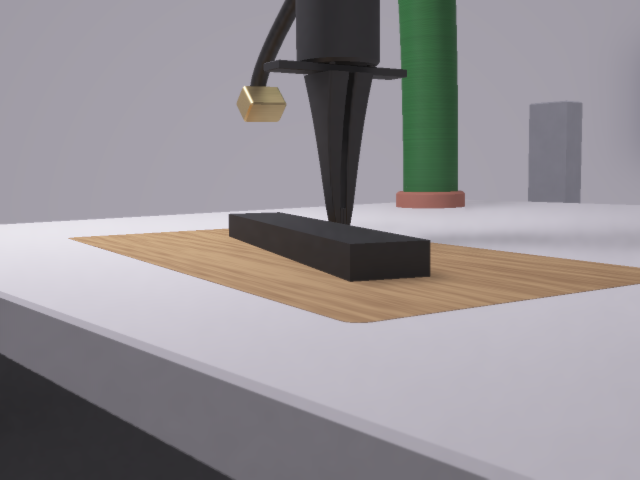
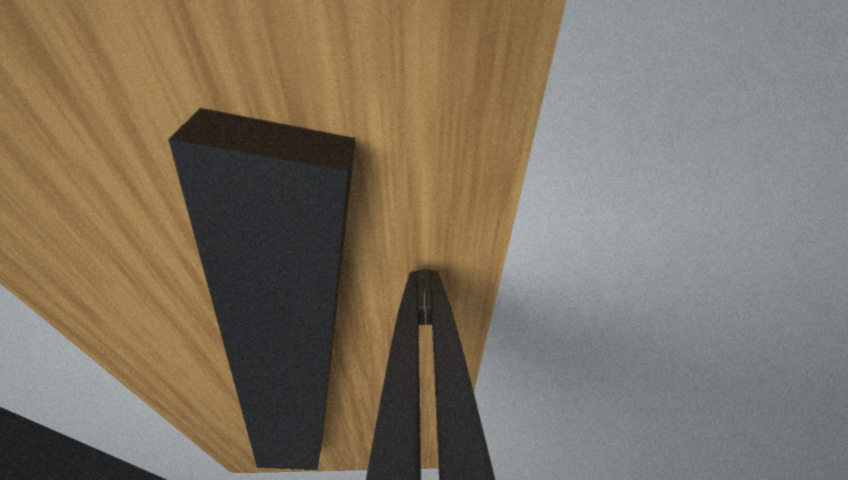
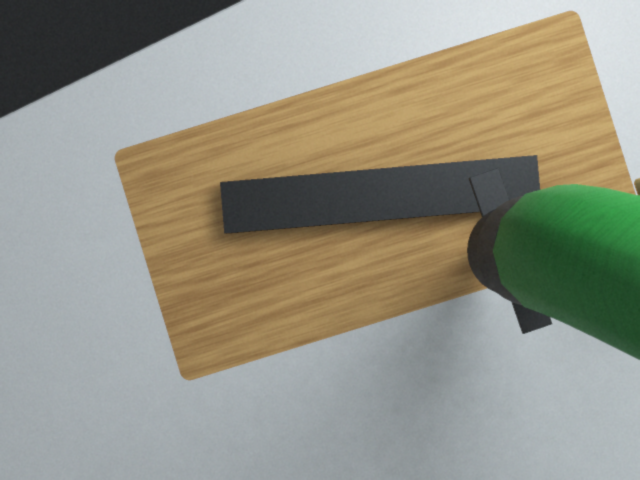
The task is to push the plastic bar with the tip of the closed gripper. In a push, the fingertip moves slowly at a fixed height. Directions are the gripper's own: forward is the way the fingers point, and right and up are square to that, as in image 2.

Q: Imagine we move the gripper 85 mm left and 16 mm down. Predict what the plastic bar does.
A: It slides, and turns counterclockwise by about 25° (seen from above).
